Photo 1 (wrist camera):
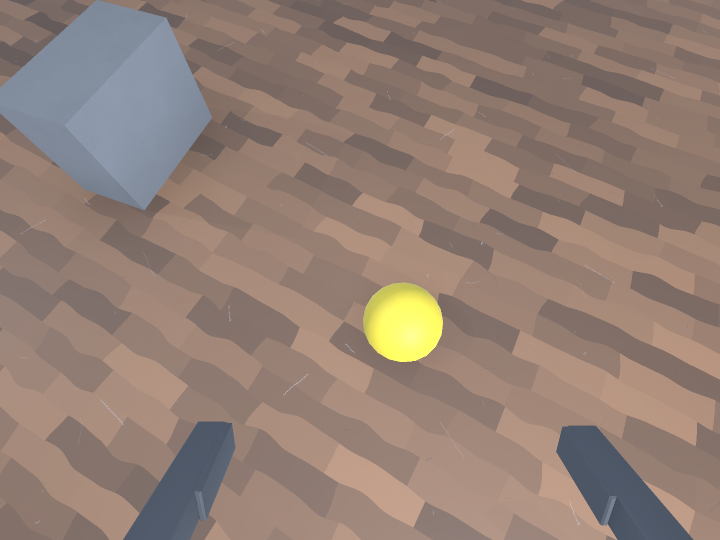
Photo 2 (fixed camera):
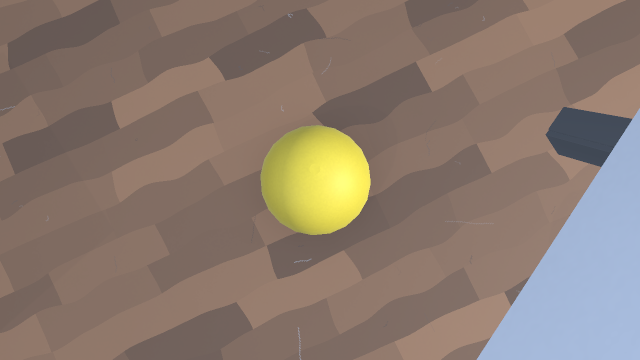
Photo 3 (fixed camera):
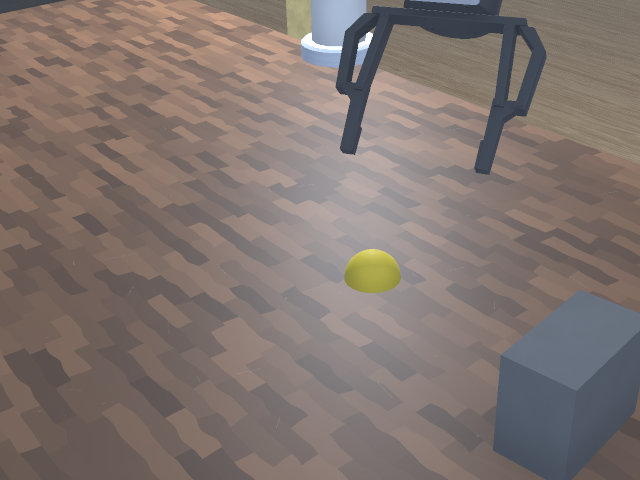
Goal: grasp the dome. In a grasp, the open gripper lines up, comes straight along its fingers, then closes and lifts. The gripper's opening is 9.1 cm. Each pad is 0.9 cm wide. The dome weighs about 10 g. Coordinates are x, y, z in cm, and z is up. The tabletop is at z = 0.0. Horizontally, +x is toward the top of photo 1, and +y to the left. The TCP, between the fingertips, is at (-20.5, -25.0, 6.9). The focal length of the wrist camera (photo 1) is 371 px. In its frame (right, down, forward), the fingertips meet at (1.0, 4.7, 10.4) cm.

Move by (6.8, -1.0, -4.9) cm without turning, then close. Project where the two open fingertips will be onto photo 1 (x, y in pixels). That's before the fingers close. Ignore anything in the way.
(307, 280) and (498, 282)

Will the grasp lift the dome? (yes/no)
no

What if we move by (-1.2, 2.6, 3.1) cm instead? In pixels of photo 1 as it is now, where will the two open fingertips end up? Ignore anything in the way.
(38, 501) and (515, 506)

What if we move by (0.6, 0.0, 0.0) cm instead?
(237, 410) and (553, 413)

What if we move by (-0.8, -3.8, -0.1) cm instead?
(370, 465) and (702, 469)

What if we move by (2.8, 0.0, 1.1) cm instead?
(235, 328) and (555, 331)

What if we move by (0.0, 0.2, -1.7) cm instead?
(245, 434) and (526, 437)

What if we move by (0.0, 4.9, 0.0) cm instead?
(60, 434) and (383, 438)

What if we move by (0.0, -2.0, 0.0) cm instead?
(305, 434) and (629, 438)
